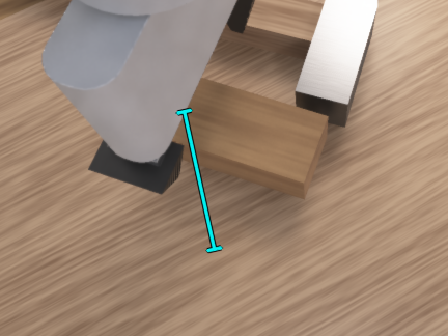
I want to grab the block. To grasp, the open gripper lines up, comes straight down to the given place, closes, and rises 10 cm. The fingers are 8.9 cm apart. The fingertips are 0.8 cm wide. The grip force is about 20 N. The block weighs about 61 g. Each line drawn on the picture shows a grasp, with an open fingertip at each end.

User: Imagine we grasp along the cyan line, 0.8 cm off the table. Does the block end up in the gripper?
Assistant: No.
